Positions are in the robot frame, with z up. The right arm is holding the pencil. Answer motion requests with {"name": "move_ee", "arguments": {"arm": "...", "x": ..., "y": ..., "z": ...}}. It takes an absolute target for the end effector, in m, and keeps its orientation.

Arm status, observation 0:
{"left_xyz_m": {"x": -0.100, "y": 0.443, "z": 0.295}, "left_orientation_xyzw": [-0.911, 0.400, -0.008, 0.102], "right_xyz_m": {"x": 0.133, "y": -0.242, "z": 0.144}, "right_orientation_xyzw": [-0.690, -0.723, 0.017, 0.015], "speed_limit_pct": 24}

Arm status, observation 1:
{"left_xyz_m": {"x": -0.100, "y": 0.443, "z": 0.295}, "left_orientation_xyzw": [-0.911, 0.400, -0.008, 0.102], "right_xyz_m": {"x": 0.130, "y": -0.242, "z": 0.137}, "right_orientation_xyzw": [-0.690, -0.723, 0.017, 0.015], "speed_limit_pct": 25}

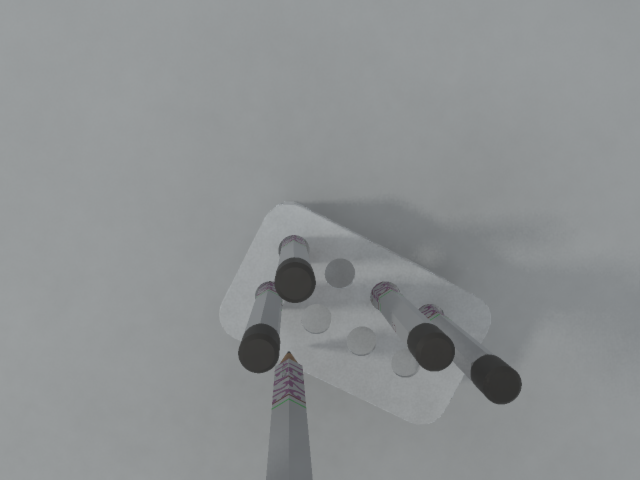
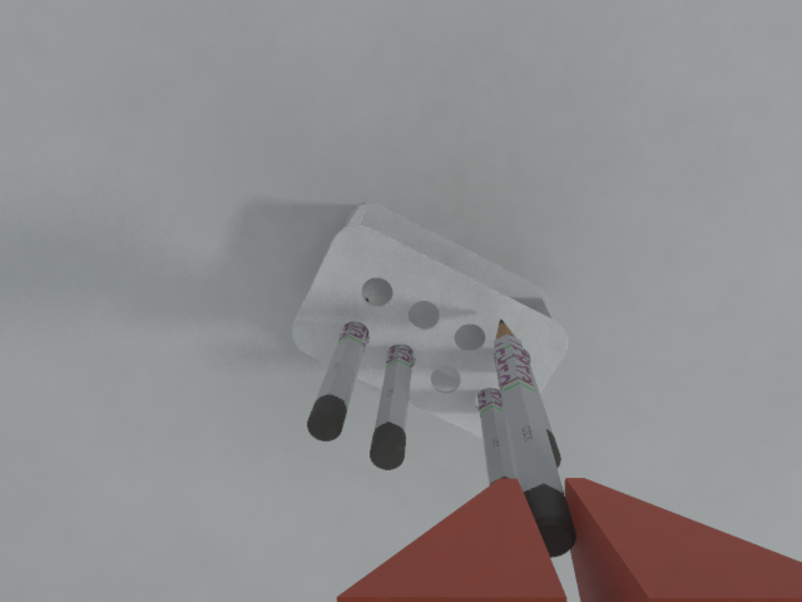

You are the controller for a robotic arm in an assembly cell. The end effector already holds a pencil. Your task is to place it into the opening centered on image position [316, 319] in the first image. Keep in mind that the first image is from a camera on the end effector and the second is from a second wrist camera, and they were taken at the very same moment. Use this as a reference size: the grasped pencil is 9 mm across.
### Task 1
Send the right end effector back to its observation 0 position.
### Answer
{"name": "move_ee", "arguments": {"arm": "right", "x": 0.133, "y": -0.242, "z": 0.144}}
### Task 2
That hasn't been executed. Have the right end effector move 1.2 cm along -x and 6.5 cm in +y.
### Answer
{"name": "move_ee", "arguments": {"arm": "right", "x": 0.118, "y": -0.177, "z": 0.137}}
